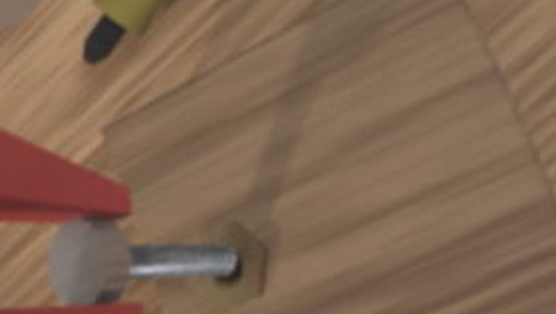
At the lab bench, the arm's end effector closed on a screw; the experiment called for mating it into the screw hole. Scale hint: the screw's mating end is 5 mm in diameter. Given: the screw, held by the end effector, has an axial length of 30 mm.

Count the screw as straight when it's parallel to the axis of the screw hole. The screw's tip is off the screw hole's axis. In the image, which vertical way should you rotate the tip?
Down
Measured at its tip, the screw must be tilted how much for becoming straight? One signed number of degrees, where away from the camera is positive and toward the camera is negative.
+15.0°
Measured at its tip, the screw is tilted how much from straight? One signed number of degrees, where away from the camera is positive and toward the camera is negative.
-15.0°
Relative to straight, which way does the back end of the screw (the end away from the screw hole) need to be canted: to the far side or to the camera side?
Camera side
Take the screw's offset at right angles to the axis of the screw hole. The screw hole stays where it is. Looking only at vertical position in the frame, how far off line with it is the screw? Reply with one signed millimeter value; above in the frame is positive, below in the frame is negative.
+1.1 mm
